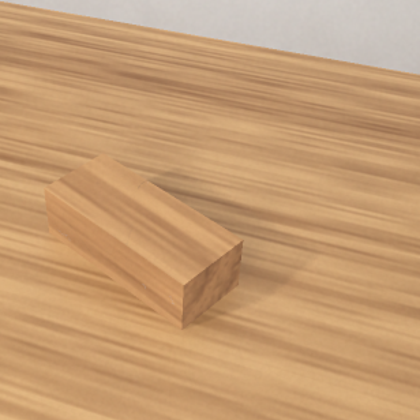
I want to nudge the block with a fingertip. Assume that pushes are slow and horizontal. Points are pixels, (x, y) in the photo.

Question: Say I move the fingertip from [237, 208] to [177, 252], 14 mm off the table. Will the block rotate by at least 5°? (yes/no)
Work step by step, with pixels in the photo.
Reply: In the photo, it goes mostly left.
The center of mass is at [139, 235]. Projected to the push's height, it's at [139, 227].
The push's line passes below the center of mass.
Pushing left, below the center of mass, turns it clockwise.
Answer: yes
